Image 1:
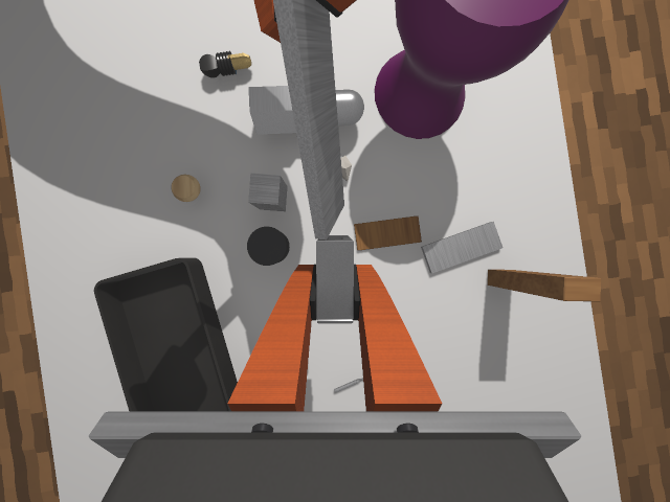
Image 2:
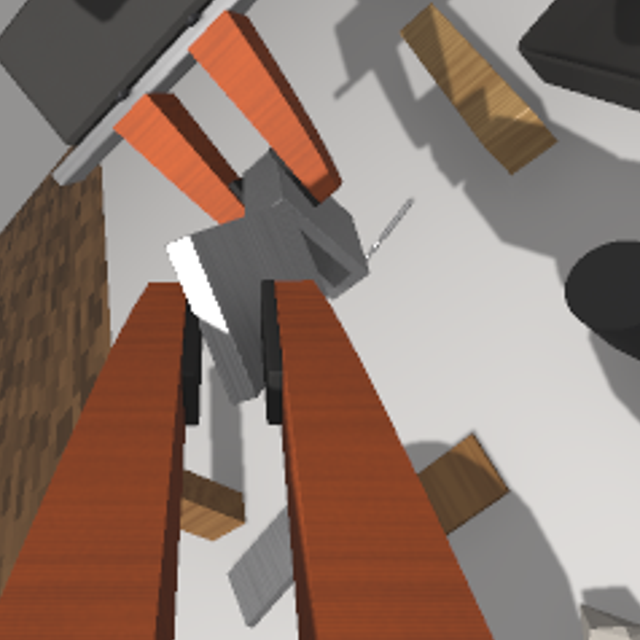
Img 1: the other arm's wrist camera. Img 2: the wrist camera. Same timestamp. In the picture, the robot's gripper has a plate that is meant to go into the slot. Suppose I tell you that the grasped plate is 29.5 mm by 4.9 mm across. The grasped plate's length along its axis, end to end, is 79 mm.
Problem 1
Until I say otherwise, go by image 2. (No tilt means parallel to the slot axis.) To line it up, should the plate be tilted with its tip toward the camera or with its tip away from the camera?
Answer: Tilt it 30° with its tip toward the camera.

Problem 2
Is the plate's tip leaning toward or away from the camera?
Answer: It's leaning away from the camera.

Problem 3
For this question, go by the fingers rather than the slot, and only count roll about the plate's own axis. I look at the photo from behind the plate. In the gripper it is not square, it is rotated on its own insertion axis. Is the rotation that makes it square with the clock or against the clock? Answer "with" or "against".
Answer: with

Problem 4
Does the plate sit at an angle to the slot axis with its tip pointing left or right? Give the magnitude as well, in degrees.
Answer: right, 12°

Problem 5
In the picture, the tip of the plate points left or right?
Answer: right

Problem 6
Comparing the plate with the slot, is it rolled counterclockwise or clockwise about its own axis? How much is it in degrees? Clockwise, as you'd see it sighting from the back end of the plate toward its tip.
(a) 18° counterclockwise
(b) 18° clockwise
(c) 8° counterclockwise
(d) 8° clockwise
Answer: b

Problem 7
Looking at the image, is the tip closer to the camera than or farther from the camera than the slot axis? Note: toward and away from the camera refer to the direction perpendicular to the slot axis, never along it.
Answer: closer

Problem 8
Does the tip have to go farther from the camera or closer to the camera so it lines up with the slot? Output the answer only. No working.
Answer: farther
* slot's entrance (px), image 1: [334, 237]
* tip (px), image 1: [331, 220]
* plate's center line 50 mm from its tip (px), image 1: [315, 88]
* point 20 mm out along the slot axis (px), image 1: [334, 194]
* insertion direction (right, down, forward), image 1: [0.00, 0.99, 0.12]
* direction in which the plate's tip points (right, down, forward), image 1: [0.09, 0.78, 0.61]
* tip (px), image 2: [300, 251]
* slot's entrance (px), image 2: [309, 252]
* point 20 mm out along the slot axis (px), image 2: [317, 294]
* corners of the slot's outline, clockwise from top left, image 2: [264, 229], [282, 214], [351, 274], [334, 287]
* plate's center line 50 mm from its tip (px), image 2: [255, 286]
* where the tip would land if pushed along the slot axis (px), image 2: [297, 236]
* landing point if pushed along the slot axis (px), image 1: [331, 238]

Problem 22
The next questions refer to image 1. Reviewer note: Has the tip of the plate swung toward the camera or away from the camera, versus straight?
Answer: The tip has swung 31° away from the camera.

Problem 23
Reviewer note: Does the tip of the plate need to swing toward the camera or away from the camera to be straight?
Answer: The tip needs to swing 31° toward the camera.
